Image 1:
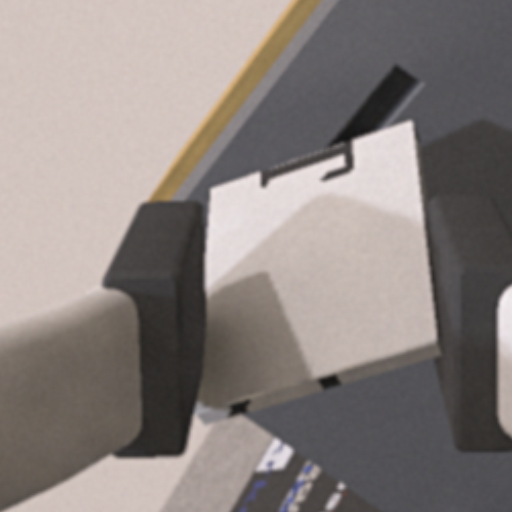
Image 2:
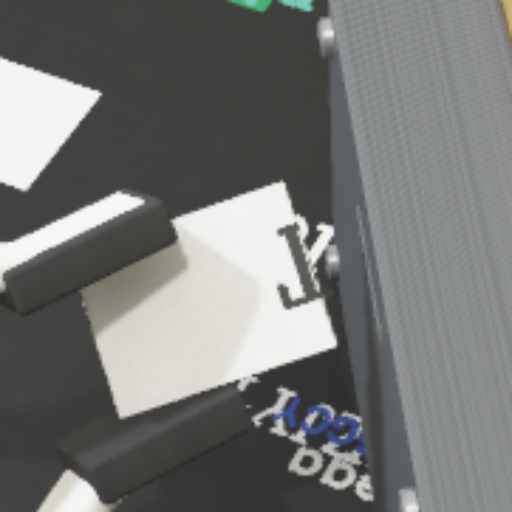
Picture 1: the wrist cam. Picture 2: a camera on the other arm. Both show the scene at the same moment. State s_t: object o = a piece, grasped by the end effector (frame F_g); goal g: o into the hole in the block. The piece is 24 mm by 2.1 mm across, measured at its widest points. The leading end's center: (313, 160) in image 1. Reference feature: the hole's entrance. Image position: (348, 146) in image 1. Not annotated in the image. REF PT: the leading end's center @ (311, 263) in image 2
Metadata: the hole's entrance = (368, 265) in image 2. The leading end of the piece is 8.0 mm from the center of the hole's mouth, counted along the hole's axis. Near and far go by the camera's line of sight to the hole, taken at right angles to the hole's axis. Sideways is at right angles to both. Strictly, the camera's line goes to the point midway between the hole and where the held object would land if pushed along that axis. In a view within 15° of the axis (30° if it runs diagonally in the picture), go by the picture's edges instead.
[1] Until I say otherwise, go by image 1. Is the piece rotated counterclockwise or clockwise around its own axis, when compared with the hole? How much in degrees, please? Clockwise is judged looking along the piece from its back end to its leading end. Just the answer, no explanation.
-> 35° clockwise
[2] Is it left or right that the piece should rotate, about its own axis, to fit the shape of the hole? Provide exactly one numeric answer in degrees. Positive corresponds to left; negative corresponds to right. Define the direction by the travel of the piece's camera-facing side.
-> 35
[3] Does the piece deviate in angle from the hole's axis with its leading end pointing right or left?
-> left
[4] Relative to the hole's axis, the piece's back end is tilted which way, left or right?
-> right
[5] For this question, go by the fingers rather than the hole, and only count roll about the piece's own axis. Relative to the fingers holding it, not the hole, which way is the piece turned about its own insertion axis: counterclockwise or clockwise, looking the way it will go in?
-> Counterclockwise
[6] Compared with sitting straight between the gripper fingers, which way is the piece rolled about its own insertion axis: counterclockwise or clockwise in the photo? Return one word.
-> counterclockwise
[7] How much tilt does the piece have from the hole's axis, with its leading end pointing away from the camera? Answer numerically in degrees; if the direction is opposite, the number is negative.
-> 0
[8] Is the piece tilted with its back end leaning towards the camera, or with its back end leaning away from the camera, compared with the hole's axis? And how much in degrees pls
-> 0°
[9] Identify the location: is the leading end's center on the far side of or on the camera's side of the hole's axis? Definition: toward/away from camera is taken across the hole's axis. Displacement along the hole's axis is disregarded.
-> camera's side
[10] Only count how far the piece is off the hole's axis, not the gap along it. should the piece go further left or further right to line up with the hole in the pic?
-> further right
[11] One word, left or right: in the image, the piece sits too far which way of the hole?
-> left
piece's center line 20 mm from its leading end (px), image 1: (315, 290)
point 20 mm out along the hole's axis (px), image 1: (302, 247)
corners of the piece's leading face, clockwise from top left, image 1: (211, 187), (411, 119), (418, 133), (219, 200)
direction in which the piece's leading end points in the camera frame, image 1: [-0.01, -0.57, 0.82]
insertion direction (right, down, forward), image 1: [0.26, -0.46, 0.85]
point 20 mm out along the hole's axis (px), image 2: (224, 280)
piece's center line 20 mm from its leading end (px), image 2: (175, 309)
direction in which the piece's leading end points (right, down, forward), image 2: [0.94, -0.32, -0.12]
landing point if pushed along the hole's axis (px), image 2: (369, 257)
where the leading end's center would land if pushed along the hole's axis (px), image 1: (331, 123)
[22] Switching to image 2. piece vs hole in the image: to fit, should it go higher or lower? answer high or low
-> low
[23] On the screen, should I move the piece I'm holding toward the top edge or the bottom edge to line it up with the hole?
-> bottom
